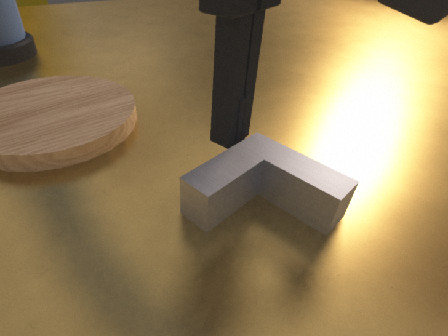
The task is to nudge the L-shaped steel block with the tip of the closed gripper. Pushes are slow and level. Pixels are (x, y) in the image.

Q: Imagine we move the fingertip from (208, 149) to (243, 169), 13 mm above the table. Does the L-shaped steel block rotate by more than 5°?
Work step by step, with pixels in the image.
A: In the image, it goes mostly right.
The center of mass is at (262, 182).
The push's line passes through the center of mass.
Pushing right, through the center of mass, slides it with almost no turn.
Answer: No.
